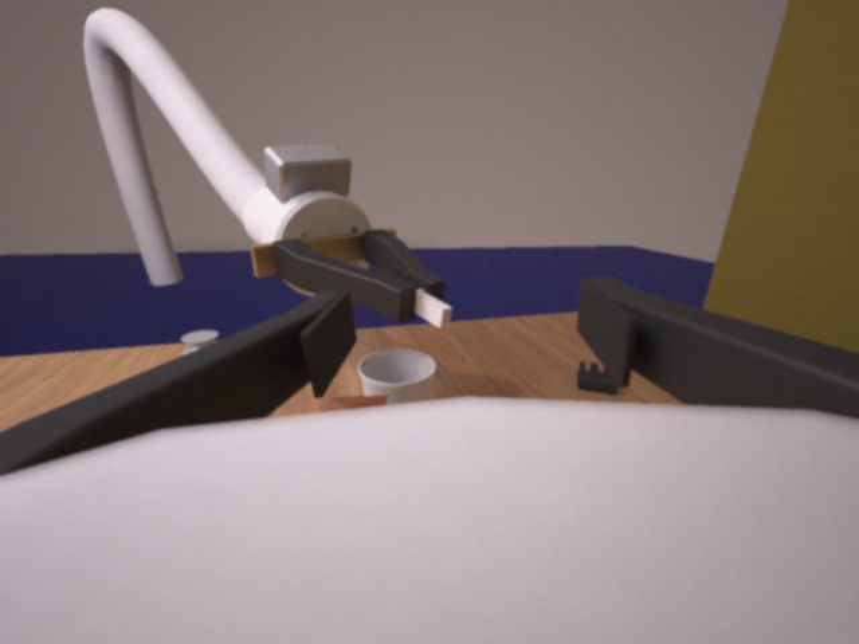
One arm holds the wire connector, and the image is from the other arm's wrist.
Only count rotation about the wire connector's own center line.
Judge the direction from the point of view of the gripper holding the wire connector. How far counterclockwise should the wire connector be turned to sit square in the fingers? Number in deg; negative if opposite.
-6
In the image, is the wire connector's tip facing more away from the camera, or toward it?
toward
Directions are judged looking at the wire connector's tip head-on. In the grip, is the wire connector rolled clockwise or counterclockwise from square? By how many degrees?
6° clockwise
